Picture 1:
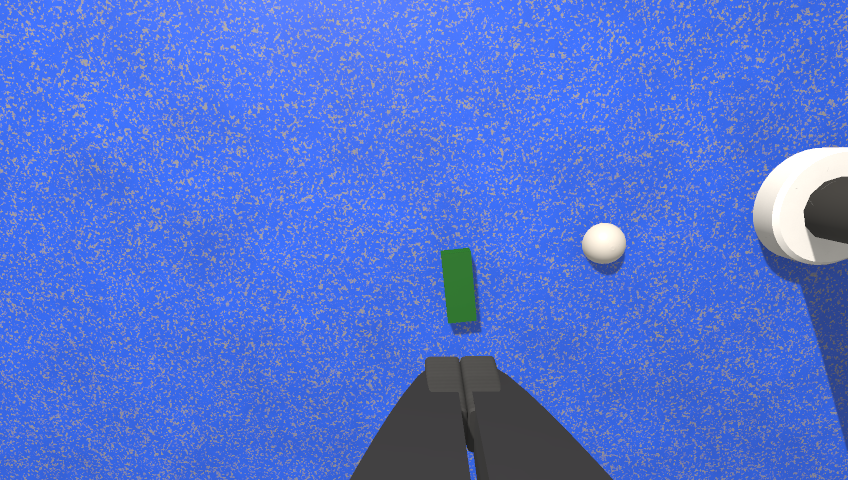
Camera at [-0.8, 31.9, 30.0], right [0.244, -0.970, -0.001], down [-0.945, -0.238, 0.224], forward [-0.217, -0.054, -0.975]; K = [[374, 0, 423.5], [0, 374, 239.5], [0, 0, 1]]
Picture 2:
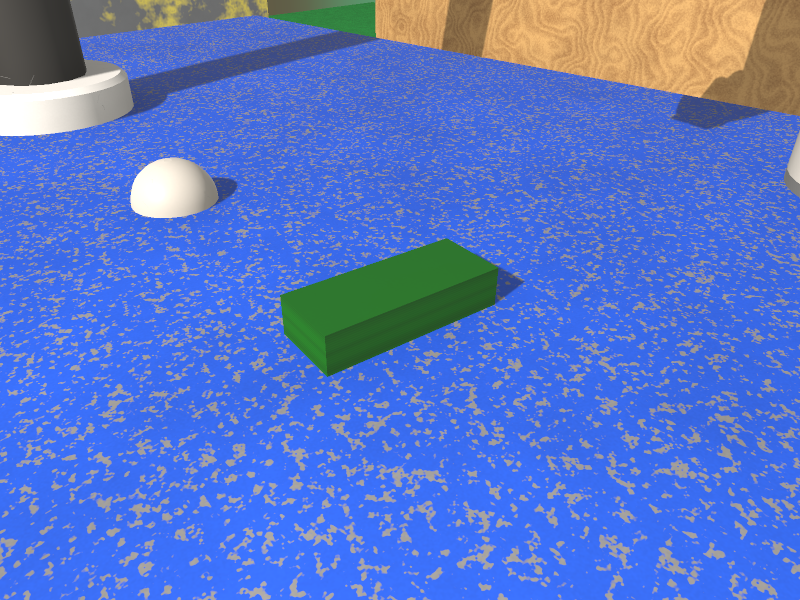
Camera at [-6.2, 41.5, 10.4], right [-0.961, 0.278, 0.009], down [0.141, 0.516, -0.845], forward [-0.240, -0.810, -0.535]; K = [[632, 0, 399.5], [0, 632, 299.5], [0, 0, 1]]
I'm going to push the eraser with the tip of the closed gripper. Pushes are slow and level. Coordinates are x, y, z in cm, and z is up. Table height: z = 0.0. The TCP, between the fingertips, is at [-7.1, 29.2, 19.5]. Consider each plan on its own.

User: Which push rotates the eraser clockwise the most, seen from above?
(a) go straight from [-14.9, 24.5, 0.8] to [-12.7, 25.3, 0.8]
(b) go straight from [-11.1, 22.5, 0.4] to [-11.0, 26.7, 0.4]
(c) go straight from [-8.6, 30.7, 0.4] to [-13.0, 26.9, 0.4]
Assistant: (b)
